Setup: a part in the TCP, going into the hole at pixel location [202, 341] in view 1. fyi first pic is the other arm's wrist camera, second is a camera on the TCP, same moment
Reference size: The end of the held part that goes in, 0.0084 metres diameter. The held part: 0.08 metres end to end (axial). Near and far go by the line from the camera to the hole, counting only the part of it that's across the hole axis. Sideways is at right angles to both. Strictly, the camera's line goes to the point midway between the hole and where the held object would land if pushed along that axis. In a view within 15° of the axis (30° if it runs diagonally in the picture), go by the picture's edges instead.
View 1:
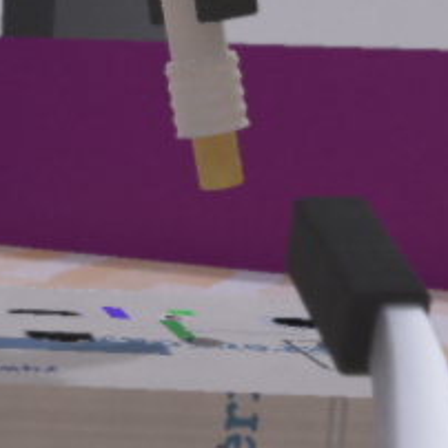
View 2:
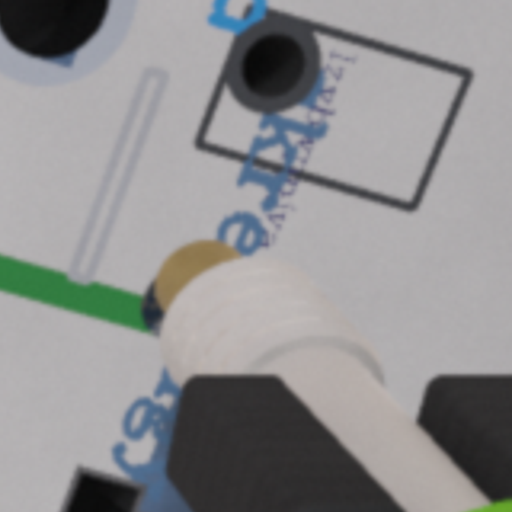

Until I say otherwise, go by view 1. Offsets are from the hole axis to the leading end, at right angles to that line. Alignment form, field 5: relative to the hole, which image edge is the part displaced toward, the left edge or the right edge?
Right edge
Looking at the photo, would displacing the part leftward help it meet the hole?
Yes
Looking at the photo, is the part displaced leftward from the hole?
No
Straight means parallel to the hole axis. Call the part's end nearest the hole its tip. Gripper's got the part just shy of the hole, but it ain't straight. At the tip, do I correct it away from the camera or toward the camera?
Toward
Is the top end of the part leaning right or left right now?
Left
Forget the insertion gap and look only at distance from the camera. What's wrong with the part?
Too far from the camera.
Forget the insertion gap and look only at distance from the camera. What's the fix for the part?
Move it toward the camera.
